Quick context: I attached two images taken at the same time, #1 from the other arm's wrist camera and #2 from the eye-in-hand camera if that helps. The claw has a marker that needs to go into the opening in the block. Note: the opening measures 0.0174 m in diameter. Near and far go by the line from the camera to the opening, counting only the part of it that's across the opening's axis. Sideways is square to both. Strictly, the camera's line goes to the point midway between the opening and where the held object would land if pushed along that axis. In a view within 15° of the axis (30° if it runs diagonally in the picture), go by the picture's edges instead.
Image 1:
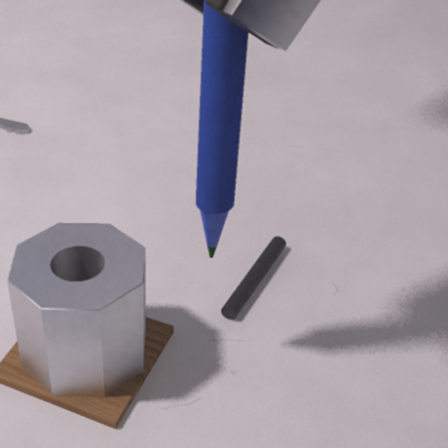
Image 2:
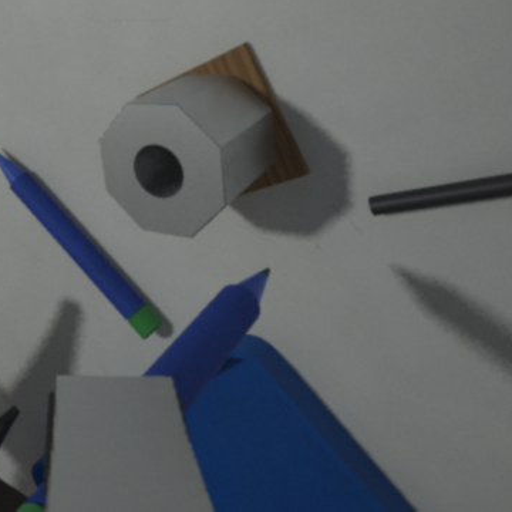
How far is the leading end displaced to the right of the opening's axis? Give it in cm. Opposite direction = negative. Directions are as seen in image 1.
+4.2
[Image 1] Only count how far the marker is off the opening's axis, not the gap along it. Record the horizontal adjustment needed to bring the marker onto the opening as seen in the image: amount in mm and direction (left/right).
42 mm left
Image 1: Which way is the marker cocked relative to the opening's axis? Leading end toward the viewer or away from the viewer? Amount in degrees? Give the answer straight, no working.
1° toward
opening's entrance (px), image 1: (77, 263)
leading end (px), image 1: (211, 257)
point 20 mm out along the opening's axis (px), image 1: (73, 211)
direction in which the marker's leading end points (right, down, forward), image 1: [0.07, 0.76, 0.65]
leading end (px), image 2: (268, 269)
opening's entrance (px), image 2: (158, 171)
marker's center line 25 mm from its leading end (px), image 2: (231, 312)
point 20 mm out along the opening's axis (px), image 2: (122, 195)
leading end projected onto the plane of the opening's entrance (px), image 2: (268, 269)
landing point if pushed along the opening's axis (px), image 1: (211, 257)
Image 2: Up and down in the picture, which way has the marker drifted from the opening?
Down
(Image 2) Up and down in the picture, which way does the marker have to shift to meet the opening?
Up
